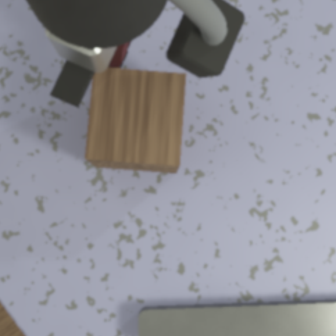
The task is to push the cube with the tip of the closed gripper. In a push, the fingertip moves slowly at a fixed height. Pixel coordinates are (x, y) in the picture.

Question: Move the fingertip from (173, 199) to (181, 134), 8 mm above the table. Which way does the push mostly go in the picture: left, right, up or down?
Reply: up

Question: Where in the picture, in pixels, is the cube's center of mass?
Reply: (138, 124)

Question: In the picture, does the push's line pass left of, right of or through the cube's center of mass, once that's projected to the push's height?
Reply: Right of it

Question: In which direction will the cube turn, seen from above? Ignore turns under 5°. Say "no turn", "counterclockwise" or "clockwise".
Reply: counterclockwise
